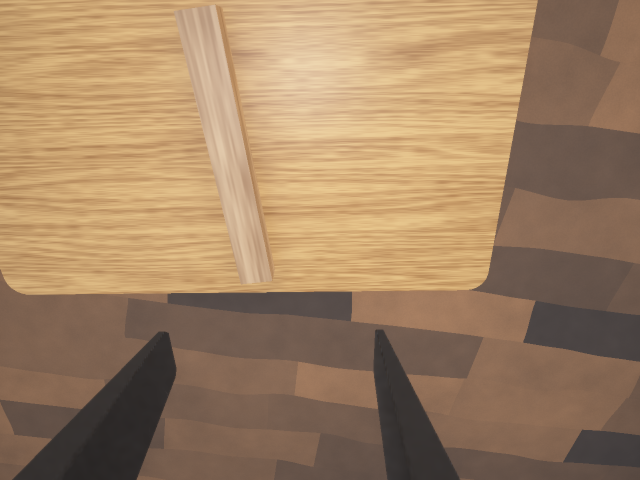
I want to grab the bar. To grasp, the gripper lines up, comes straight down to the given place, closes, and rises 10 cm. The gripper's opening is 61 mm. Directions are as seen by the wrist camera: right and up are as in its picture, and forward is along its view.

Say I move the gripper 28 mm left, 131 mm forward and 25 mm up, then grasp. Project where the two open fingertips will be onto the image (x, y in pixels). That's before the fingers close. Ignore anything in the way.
(203, 254) and (301, 253)

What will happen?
It's held firmly, and lifts cleanly.
